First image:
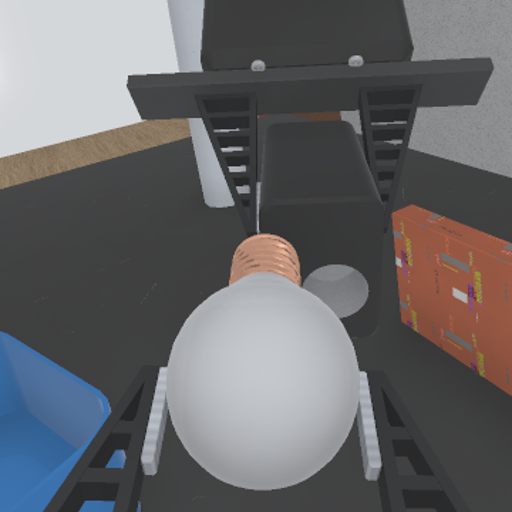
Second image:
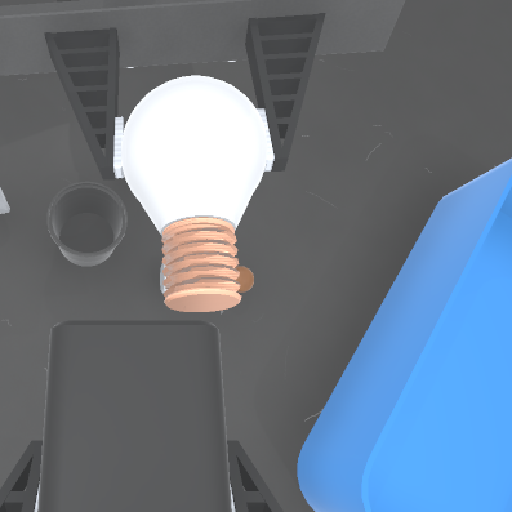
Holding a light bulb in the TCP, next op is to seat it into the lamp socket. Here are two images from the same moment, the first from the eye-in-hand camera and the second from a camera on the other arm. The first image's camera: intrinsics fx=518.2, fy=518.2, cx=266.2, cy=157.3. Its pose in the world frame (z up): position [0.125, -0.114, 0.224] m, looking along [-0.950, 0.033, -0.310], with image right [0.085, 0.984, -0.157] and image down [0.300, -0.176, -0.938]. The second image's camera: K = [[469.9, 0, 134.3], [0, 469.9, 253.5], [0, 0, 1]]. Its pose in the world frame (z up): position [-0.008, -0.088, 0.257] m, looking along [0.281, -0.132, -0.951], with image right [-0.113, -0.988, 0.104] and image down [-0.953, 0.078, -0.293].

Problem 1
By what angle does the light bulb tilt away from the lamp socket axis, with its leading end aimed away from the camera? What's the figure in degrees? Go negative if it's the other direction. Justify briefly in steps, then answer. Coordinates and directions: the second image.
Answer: Leading end at (202, 303)
50 mm back along its center line: (190, 111)
If it were straight, that would be at (191, 115)
The difference has a component of 3.7 px closer to the camera
At about 2.59 px/mm, that's 3.7 / 2.59 = 1.4 mm
Its rear end leans asin(1.4 / 50) = 2° that way, so its leading end points farther from the camera
Answer: 2
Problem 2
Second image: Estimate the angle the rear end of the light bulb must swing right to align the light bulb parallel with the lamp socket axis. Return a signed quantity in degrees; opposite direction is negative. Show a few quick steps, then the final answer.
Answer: Leading end at (202, 303)
50 mm back along its center line: (190, 111)
If it were straight, that would be at (191, 115)
The difference has a component of 2.2 px left
At about 3.95 px/mm, that's 2.2 / 3.95 = 0.6 mm
Its rear end leans asin(0.6 / 50) = 1° that way, so its leading end points right
Answer: 1
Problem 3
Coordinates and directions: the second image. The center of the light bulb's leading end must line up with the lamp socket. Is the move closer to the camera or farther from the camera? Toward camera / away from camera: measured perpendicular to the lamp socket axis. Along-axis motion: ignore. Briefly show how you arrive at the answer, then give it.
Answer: The second image: leading end at (202, 303), lamp socket at (120, 349)
The first image: leading end at (265, 261), lamp socket at (335, 292)
Let g be the gap along the axis, d the offset away from the second image's camera, and s the offset to the right in the second image
s ≈ 18.9 mm
In the second image it looks 9.8 mm out along the axis: 0.98 g - 0.19 d + 0.02 s = 9.8
In the first image it looks -9.6 mm out along the axis: 0.63 g + 0.77 d - 0.13 s = -9.6
Solving: g = 6.7 mm, d = -14.8 mm
Answer: farther
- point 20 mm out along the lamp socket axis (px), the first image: (343, 345)
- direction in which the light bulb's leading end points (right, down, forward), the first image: [0.01, -0.38, 0.93]
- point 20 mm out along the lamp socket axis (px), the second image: (121, 271)
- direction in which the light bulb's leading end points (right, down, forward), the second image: [0.01, 0.93, -0.36]
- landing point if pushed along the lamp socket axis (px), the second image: (204, 335)
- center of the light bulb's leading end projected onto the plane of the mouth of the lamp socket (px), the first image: (266, 245)
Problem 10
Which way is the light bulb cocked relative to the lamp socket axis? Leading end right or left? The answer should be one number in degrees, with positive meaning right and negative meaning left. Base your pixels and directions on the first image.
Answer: -1
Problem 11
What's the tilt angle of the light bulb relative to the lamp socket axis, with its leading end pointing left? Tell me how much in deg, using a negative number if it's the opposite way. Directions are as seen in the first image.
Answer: 1
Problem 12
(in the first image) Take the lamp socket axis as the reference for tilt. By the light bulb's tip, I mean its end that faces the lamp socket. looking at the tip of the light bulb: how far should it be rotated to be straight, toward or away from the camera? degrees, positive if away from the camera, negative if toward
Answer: -2°
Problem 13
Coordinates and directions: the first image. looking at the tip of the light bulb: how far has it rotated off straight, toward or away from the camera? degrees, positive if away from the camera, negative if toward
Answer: +2°
